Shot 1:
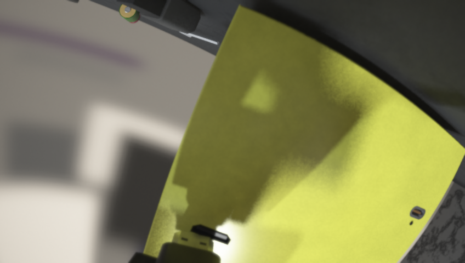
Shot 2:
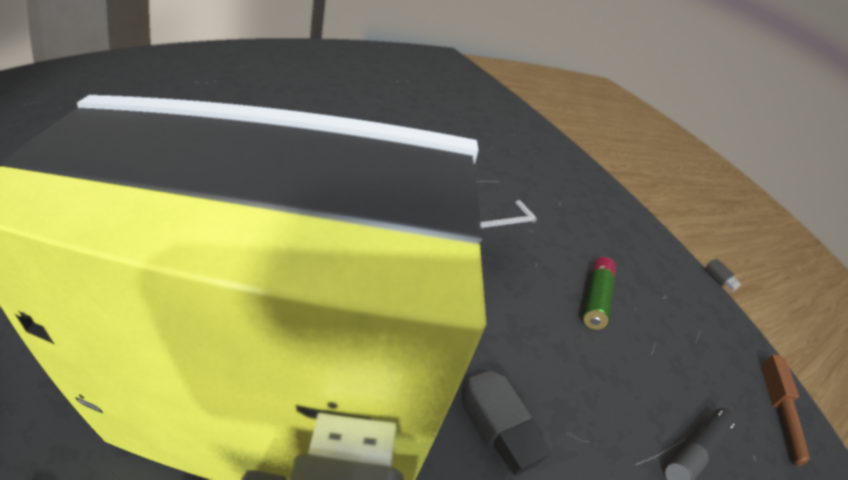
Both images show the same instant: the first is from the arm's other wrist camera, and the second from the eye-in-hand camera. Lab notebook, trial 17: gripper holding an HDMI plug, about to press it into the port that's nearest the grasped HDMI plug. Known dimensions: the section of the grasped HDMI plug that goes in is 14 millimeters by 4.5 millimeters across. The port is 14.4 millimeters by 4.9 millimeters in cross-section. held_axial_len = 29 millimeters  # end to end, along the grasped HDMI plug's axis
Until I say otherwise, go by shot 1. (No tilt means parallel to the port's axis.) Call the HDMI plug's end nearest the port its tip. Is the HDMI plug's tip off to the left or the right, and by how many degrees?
The left, 2°

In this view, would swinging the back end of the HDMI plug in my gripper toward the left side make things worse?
No

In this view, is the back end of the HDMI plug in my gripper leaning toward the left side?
No

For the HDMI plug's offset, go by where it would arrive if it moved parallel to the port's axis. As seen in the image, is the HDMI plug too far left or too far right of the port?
Too far left

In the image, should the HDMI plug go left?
No

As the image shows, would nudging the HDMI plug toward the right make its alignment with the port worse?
No

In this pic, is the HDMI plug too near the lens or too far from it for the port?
Too far

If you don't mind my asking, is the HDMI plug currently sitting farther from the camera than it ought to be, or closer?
farther

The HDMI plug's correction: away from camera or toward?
Toward the camera.

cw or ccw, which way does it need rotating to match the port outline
cw

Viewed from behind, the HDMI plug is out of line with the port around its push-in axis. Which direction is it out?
Counterclockwise

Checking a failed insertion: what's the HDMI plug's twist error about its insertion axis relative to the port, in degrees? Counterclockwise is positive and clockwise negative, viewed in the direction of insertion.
8°
